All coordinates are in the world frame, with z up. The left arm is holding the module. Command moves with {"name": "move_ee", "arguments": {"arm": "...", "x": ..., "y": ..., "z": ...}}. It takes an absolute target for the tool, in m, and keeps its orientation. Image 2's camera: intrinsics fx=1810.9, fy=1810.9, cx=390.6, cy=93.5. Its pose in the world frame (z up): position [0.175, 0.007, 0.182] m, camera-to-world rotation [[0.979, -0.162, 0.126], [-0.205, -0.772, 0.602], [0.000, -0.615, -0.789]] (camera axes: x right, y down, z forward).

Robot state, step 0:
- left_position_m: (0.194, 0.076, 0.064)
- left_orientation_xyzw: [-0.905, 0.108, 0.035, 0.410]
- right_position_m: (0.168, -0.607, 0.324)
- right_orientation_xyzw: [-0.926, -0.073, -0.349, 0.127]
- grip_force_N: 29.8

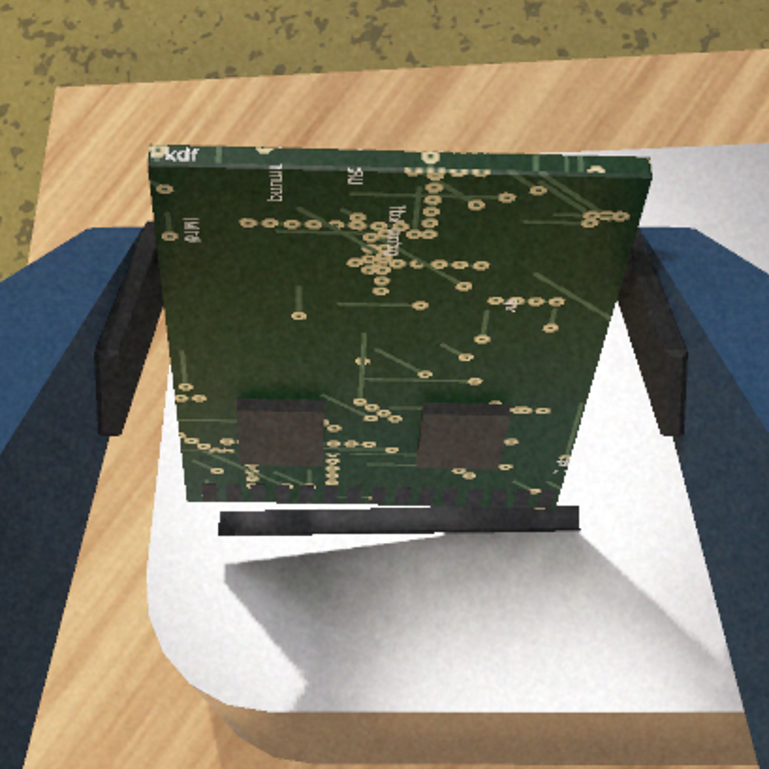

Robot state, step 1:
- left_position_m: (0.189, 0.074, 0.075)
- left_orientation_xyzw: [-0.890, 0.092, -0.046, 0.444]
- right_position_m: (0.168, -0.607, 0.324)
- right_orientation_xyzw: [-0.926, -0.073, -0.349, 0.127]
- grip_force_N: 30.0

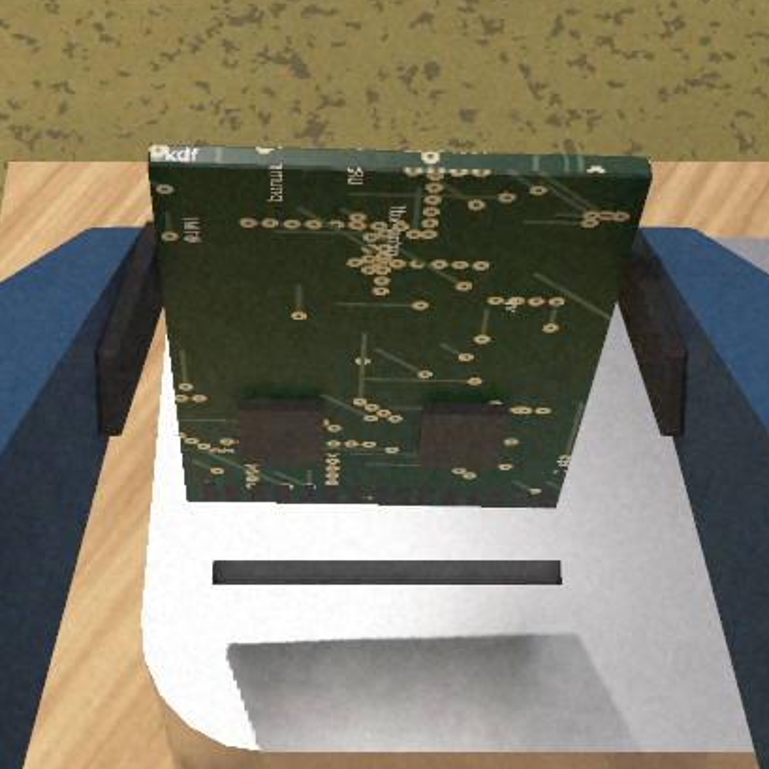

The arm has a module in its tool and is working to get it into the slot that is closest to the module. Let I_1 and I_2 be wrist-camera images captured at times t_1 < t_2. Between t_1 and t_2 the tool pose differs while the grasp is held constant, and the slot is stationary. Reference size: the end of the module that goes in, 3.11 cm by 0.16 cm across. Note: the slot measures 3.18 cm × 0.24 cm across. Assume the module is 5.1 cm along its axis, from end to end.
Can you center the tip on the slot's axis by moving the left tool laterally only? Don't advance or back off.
{"name": "move_ee", "arguments": {"arm": "left", "x": 0.190, "y": 0.074, "z": 0.075}}
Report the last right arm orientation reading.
[-0.926, -0.073, -0.349, 0.127]
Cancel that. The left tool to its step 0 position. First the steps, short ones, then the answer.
Now at (0.189, 0.074, 0.075)
Move by (0.005, 0.002, -0.011)
x: 0.189 + 0.005 = 0.194
y: 0.074 + 0.002 = 0.076
z: 0.075 - 0.011 = 0.064
=> {"name": "move_ee", "arguments": {"arm": "left", "x": 0.194, "y": 0.076, "z": 0.064}}
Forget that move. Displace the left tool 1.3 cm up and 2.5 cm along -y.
{"name": "move_ee", "arguments": {"arm": "left", "x": 0.189, "y": 0.049, "z": 0.088}}
